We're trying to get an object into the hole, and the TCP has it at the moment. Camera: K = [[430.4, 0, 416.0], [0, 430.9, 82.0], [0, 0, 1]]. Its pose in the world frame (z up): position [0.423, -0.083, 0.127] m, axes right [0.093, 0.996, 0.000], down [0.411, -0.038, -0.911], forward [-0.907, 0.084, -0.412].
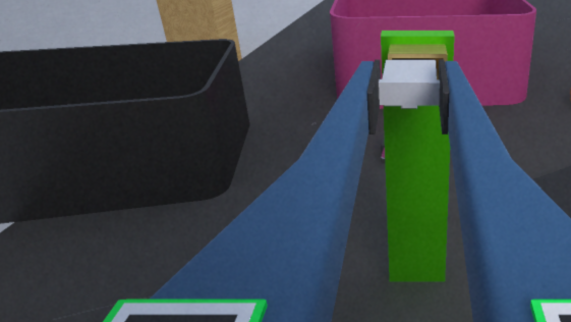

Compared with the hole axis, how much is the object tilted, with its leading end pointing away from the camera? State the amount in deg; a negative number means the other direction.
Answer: -1

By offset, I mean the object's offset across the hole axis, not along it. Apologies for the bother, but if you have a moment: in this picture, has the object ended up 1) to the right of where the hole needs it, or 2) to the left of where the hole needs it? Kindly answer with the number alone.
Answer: 2

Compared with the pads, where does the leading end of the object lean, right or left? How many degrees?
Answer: right, 1°

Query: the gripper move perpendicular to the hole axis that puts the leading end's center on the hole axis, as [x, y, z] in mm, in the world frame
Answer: [0.2, 2.2, 0.0]

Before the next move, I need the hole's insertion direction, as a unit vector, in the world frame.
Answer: [-1.00, 0.09, 0.00]
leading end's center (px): (410, 69)
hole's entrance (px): (417, 68)
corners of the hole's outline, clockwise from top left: (391, 58), (443, 58), (442, 79), (392, 79)
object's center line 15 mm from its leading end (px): (409, 89)
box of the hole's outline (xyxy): [391, 58, 443, 79]
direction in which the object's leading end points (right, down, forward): [0.01, -0.42, 0.91]
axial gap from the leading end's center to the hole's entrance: 0 mm
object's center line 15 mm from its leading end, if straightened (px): (410, 89)
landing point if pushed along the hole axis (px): (410, 69)
